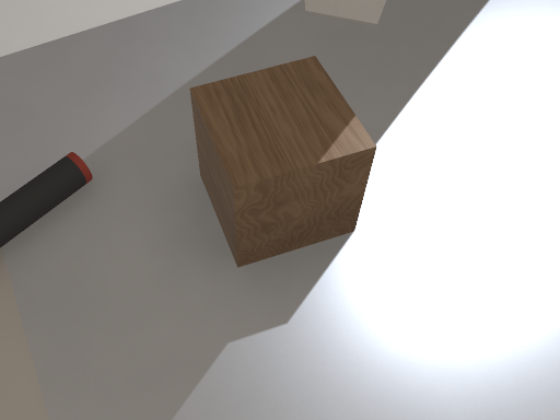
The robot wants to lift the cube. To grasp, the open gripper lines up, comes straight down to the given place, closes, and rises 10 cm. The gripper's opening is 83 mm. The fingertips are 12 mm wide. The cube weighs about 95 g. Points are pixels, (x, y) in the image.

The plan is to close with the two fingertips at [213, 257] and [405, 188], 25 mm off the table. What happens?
It's held firmly, and lifts cleanly.
